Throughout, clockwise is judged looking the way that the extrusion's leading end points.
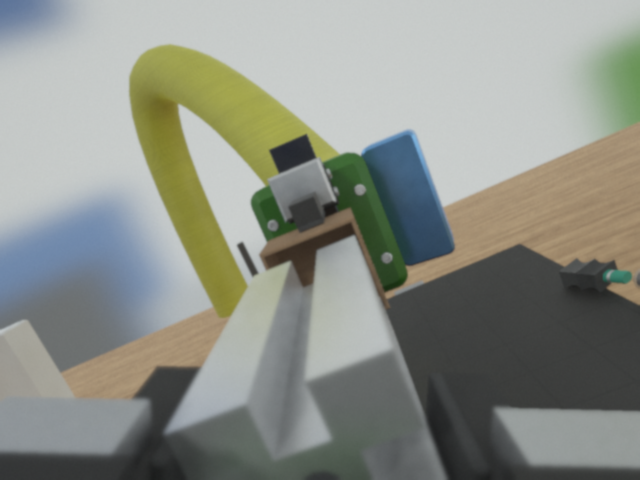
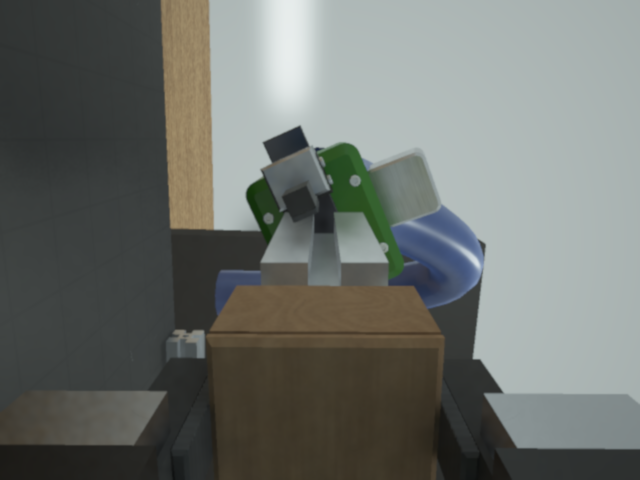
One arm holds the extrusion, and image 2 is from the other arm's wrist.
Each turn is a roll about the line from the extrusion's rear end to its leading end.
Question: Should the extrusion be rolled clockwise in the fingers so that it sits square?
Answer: Yes

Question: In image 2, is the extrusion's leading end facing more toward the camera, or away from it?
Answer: Toward

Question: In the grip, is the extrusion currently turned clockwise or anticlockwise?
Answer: Anticlockwise
